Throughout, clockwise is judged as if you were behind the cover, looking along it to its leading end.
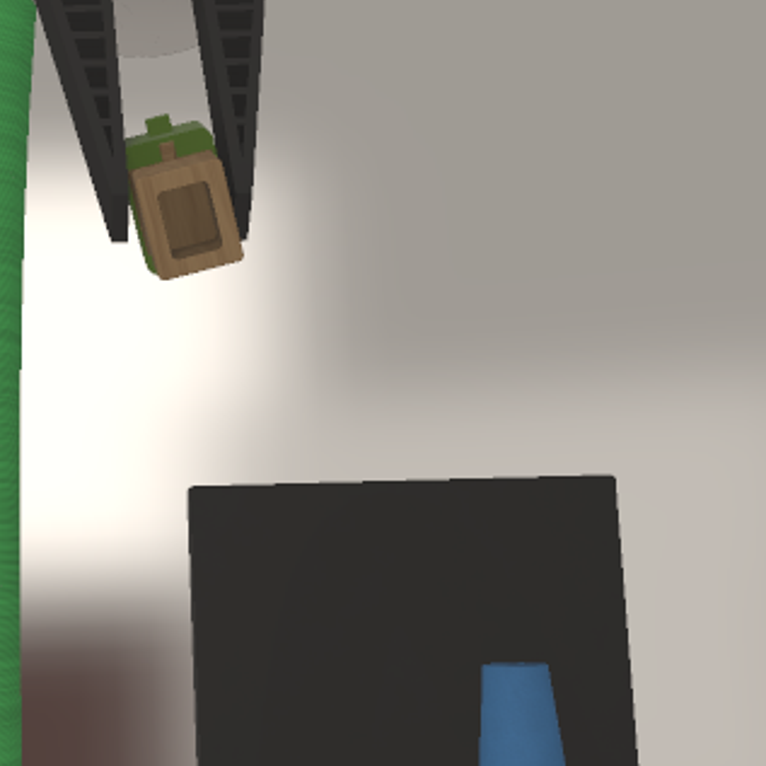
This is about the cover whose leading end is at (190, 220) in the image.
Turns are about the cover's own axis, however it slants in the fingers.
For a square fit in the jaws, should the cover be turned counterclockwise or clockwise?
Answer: counterclockwise

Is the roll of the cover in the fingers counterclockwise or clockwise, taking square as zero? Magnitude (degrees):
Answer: clockwise, 14°

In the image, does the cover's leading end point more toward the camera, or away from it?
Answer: toward
